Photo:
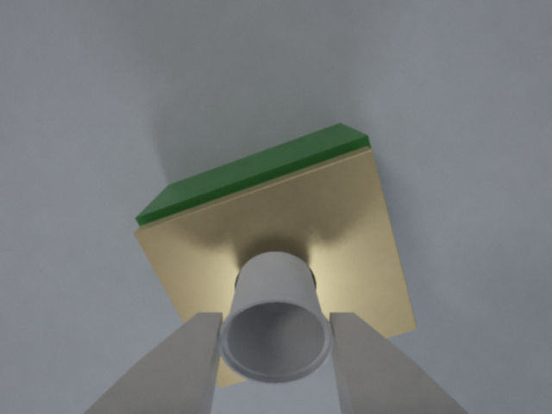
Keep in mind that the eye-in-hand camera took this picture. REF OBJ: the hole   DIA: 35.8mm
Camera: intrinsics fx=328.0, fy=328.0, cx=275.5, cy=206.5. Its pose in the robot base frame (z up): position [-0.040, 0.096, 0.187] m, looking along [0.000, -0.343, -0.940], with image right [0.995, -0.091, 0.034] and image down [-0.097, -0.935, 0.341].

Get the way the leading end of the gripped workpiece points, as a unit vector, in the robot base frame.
[0.03, 0.07, -1.00]
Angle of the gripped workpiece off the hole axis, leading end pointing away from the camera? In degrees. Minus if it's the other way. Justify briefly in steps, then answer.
If it were straight, the gripped workpiece would be seen about 33° from end-on
It's seen about 37° from end-on
Its back end leans 37 - 33 = 4° farther from the camera, so its leading end points closer to the camera
Answer: -4
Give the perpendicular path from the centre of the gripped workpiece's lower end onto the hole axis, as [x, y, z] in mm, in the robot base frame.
[-0.3, -7.4, 0.0]
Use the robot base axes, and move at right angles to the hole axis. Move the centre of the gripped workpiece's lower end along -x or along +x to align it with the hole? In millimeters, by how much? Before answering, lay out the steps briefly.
Move right ≈ 0.0 mm, along [1.00, -0.04, 0.00]
Move farther from the camera ≈ 7.4 mm, along [-0.04, -1.00, 0.00]
x: 0.0 × 1.0 + 7.4 × -0.04 = -0.3 mm
Answer: 0.3 mm -x
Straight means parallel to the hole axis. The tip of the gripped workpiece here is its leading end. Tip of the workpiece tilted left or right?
Right
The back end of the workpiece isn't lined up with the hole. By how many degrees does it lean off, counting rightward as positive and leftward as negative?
-2°
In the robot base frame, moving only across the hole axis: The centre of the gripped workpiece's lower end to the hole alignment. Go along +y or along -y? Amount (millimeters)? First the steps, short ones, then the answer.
Move right ≈ 0.0 mm, along [1.00, -0.04, 0.00]
Move farther from the camera ≈ 7.4 mm, along [-0.04, -1.00, 0.00]
y: 0.0 × -0.04 + 7.4 × -1.0 = -7.4 mm
Answer: 7.4 mm -y
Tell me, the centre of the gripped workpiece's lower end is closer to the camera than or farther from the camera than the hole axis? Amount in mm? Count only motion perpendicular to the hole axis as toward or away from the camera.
7.4 mm closer
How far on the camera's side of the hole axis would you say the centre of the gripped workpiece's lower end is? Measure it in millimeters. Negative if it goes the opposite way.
7.4
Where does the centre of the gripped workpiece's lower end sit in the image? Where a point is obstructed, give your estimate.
x=275, y=283
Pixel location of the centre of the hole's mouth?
x=275, y=288
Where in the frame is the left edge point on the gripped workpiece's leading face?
x=237, y=285
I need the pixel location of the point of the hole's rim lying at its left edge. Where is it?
x=234, y=291
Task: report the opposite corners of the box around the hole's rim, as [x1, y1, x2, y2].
[234, 252, 316, 322]
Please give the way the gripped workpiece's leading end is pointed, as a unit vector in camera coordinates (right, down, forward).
[-0.01, -0.41, 0.91]
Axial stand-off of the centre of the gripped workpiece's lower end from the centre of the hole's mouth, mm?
7.6 mm
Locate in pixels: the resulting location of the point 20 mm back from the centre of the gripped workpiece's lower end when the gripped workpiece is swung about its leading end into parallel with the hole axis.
x=277, y=315
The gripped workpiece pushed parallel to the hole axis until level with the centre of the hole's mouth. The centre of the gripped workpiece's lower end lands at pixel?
x=274, y=273
